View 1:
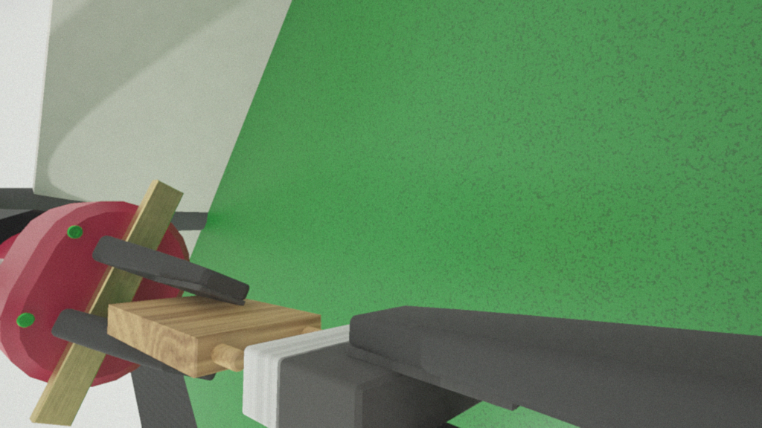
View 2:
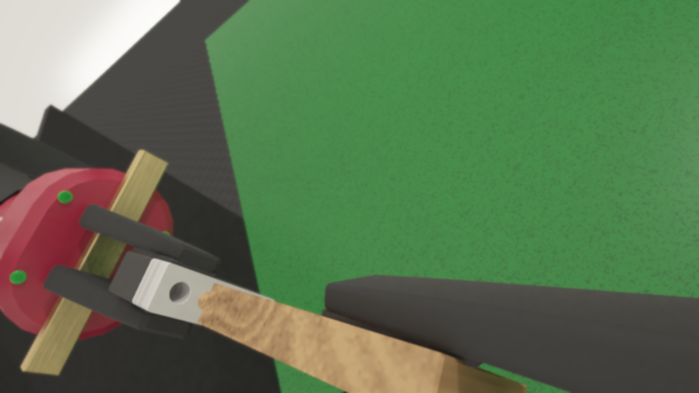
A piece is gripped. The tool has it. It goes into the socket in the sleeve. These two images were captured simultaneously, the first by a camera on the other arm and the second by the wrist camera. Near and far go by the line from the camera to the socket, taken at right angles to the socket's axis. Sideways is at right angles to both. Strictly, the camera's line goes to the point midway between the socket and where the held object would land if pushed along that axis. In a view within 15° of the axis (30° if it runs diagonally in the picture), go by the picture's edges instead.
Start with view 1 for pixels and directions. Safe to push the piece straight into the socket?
Yes. It's lined up and straight, so slide it straight in.
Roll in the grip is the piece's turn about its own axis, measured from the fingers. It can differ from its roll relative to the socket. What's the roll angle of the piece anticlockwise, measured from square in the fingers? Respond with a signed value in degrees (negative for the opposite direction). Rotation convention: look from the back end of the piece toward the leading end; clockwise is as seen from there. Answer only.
-23
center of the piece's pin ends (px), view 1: (289, 350)
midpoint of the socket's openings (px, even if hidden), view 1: (321, 359)
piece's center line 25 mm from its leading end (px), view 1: (231, 331)
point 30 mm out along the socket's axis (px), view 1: (243, 334)
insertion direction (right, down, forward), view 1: [0.75, -0.01, -0.66]
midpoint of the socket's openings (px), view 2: (219, 304)
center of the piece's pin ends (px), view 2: (244, 312)
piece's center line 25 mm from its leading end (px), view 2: (311, 337)
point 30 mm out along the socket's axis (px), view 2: (290, 331)
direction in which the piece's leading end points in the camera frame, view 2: [-0.74, -0.02, 0.67]
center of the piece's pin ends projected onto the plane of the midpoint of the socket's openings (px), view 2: (220, 303)
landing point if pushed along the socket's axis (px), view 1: (322, 361)
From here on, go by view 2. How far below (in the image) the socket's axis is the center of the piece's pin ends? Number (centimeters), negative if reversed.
-0.04
